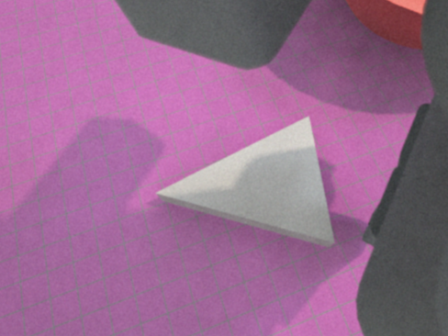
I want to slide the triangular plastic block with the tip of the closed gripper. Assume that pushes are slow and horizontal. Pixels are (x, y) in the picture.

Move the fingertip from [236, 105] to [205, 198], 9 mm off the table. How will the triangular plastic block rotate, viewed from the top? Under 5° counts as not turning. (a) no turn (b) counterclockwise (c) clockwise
b
